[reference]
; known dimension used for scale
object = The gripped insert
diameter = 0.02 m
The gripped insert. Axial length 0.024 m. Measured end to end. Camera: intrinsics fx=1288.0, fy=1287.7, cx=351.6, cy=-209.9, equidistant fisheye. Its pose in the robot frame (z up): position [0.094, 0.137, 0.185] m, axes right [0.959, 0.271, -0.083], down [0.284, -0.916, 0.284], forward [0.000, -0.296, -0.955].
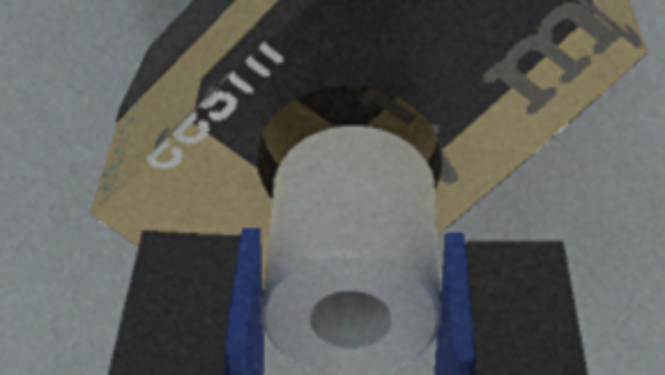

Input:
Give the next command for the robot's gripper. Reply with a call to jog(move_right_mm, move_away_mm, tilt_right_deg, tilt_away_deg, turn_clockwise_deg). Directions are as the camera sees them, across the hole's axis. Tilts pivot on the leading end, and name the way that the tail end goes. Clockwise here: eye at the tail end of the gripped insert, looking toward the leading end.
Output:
jog(-0.7, -0.4, 0, 0, 0)

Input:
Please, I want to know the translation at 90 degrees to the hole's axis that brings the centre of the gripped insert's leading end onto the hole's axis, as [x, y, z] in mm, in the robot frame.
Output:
[-0.8, 0.2, 0.1]
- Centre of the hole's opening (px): (349, 163)
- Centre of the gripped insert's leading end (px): (354, 190)
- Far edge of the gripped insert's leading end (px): (352, 250)
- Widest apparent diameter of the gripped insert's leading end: 159 px
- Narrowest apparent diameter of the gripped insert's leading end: 123 px
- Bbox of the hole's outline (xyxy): [256, 86, 442, 234]
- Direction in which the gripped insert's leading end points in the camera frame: [0.02, -0.34, 0.94]
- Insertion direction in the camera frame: [0.02, -0.34, 0.94]
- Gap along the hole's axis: 5.2 mm
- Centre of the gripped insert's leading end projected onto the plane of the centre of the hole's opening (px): (355, 166)
